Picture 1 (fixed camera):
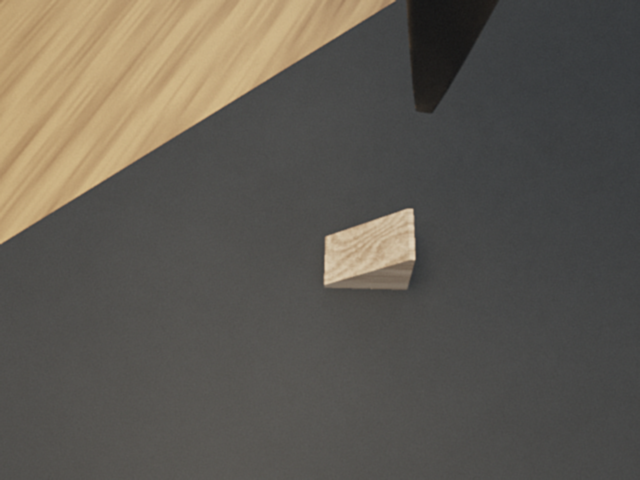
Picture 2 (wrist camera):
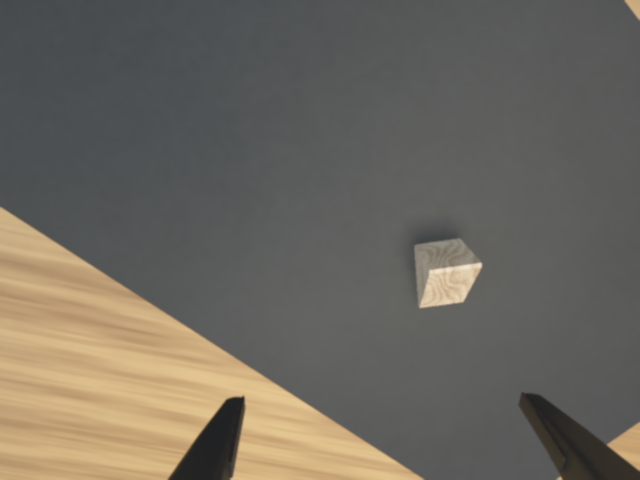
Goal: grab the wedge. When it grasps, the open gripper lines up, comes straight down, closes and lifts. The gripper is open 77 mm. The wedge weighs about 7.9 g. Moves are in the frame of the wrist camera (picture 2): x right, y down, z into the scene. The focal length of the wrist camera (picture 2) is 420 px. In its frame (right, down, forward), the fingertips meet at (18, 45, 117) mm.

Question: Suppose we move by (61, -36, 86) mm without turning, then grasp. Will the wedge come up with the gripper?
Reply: Yes.

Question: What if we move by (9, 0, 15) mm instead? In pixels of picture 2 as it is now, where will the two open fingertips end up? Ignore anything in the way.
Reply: (283, 383) and (526, 380)

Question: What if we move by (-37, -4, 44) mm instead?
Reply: (167, 346) and (369, 344)

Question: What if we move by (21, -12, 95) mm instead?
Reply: (320, 305) and (472, 304)

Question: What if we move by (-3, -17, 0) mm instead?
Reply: (233, 341) and (507, 339)

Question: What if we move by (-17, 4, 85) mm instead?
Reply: (241, 341) and (401, 340)

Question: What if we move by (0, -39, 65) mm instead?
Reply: (272, 253) and (448, 253)

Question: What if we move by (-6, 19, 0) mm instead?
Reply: (222, 470) and (496, 465)
